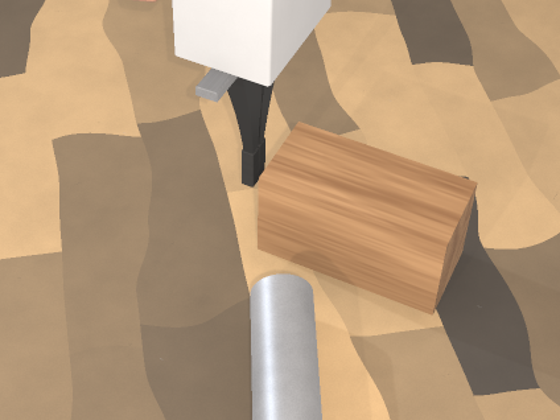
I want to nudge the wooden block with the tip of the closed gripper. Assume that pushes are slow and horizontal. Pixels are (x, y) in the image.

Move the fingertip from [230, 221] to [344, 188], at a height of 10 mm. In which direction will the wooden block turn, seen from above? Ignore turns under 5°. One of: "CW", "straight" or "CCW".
CW
